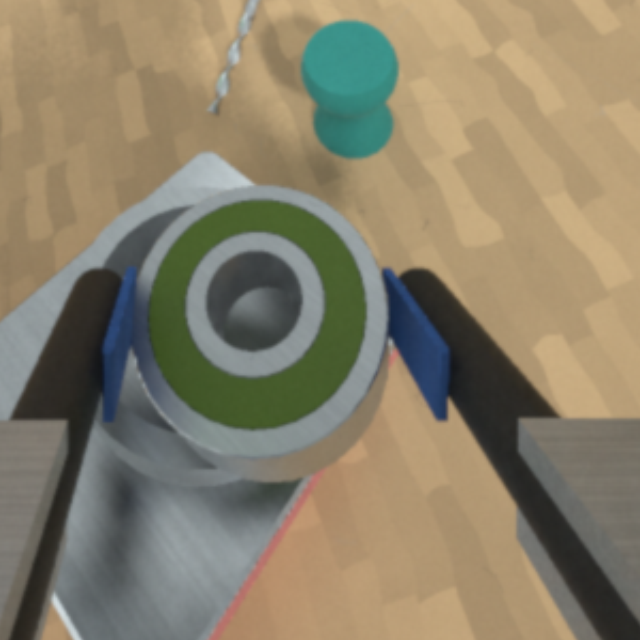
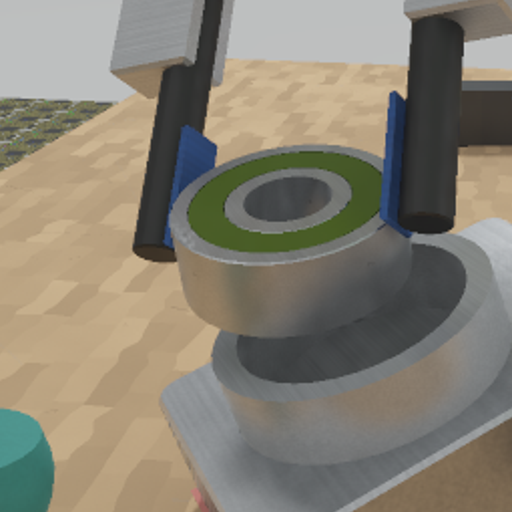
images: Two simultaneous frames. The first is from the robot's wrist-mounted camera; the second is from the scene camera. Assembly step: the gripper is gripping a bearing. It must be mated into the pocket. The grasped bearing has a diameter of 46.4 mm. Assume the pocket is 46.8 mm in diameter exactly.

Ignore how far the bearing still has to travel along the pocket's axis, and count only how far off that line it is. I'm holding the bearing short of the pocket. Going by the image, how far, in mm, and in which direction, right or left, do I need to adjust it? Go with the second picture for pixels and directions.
7 mm, right
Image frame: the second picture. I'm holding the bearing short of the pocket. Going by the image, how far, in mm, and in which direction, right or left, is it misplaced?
7 mm, left
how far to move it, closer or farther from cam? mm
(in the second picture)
closer, 14 mm
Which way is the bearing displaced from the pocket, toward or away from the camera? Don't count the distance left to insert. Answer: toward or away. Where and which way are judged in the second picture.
away
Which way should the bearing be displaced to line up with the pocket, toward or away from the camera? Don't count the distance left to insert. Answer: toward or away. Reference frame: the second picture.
toward
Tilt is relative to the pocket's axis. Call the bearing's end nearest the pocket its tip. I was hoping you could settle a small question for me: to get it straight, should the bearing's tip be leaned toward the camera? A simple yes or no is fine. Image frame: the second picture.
Yes
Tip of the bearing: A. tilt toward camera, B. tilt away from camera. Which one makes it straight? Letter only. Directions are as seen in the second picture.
A
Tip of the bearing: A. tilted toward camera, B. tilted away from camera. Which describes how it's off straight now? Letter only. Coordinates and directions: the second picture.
B
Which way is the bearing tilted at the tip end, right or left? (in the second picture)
Left
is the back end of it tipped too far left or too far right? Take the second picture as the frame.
right
